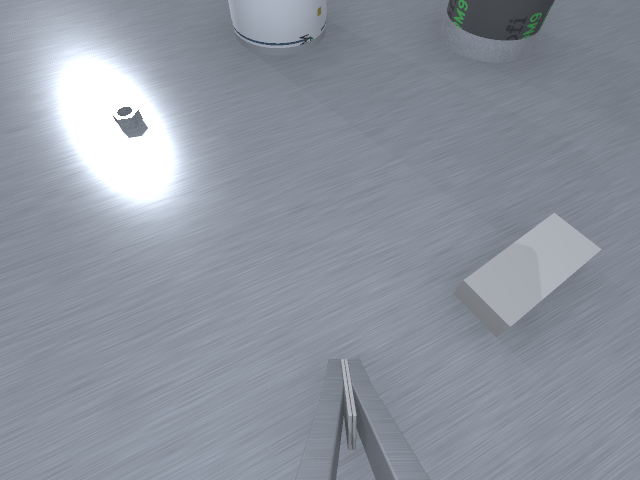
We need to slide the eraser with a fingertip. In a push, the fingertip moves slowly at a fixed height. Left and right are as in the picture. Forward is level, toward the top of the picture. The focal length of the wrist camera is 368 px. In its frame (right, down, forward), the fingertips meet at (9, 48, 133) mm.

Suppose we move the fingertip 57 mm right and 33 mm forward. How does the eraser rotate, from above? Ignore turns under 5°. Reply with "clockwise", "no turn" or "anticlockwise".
no turn
